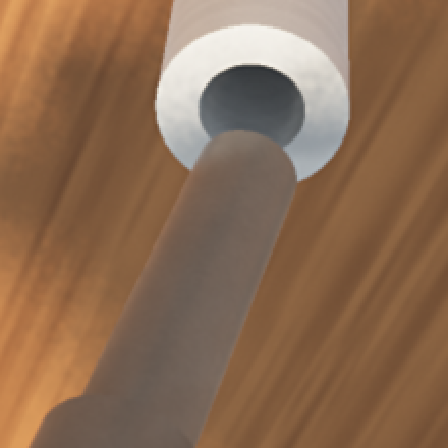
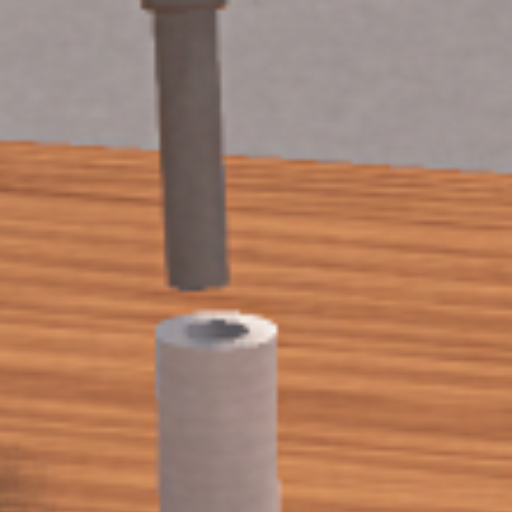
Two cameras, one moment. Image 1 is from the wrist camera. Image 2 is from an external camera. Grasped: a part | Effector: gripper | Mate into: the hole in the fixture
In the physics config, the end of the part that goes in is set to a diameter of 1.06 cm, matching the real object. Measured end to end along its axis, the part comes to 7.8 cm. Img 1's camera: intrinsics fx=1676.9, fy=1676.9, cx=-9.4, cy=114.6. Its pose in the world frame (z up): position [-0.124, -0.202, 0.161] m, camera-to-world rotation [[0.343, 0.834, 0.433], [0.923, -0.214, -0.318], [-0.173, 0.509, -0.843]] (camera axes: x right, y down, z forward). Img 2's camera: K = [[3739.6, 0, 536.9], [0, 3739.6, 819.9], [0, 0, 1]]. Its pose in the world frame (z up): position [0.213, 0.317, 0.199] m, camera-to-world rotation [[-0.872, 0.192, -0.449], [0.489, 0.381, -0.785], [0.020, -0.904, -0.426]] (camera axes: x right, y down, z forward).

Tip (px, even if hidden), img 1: [247, 171]
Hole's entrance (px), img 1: [251, 110]
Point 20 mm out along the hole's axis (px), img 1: [243, 215]
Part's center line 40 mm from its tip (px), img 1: [139, 418]
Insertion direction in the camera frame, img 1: [0.17, -0.51, 0.84]
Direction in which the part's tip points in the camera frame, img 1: [0.35, -0.50, 0.79]
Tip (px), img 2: [198, 287]
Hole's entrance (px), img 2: [215, 330]
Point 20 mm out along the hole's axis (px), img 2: [213, 214]
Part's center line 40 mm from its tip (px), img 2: [186, 42]
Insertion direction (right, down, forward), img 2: [-0.02, 0.90, 0.43]
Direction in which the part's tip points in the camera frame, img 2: [0.03, 0.97, 0.26]
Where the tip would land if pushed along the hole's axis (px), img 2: [199, 331]
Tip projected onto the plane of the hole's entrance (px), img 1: [251, 132]
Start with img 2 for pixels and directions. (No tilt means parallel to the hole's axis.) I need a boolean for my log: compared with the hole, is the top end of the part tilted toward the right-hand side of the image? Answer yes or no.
no
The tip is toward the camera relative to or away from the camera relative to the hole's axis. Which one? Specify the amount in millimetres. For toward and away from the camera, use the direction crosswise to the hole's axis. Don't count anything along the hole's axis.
Toward, 0.4 mm
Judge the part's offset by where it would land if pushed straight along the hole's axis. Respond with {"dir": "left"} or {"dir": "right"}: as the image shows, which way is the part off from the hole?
{"dir": "left"}
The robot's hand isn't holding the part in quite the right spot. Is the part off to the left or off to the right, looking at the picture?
It's off to the left.
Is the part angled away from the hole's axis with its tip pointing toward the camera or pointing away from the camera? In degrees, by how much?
Toward, 11 degrees
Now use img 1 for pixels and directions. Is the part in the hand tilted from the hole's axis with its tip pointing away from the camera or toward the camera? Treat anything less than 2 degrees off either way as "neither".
neither
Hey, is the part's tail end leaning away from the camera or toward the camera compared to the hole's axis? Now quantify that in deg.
Away, 1 degree
